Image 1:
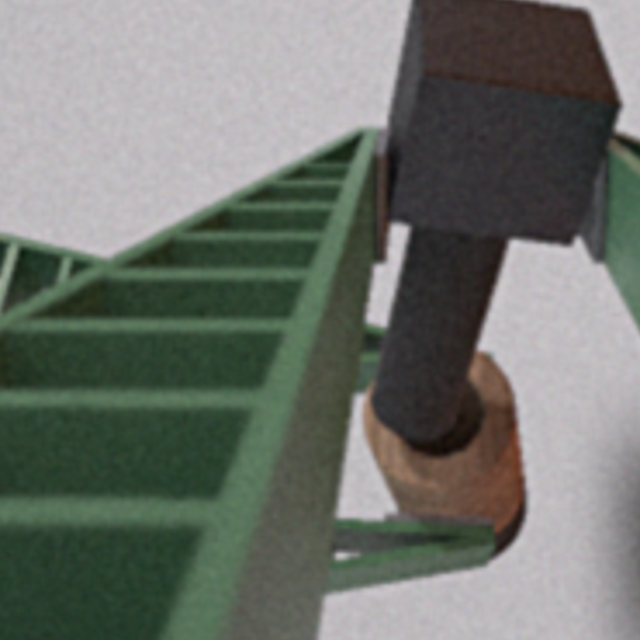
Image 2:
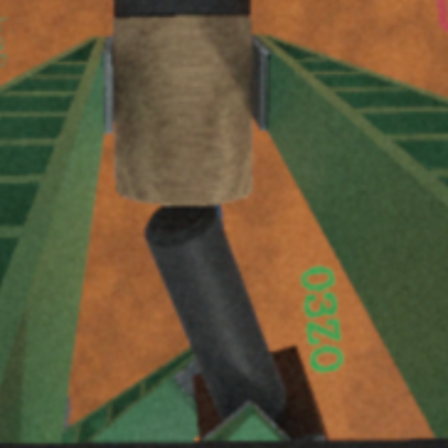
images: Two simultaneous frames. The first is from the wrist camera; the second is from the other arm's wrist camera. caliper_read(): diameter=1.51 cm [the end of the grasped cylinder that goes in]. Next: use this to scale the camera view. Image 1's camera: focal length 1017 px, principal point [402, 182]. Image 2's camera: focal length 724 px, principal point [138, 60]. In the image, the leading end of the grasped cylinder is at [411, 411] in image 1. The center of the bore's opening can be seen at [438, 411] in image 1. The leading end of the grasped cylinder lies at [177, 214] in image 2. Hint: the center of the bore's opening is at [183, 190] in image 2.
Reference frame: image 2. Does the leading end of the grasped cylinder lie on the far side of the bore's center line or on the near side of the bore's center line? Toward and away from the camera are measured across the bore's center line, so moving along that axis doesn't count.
Near side
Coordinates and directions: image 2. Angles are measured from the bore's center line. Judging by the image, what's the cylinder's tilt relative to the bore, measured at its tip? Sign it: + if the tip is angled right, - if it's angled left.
-18°
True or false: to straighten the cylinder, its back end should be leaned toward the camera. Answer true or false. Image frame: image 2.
true
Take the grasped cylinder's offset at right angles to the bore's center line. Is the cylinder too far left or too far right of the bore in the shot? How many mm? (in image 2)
Left, 1 mm
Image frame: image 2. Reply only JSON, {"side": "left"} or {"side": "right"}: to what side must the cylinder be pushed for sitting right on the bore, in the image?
{"side": "right"}
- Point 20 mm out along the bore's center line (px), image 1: [424, 361]
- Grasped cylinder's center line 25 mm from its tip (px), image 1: [440, 304]
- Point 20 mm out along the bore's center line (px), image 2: [184, 290]
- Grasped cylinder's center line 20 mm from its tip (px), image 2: [209, 295]
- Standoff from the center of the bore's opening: 4 mm
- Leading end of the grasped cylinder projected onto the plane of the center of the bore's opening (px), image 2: [176, 194]
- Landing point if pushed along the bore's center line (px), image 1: [414, 419]
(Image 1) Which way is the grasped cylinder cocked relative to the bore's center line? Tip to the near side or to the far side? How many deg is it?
14 deg to the near side
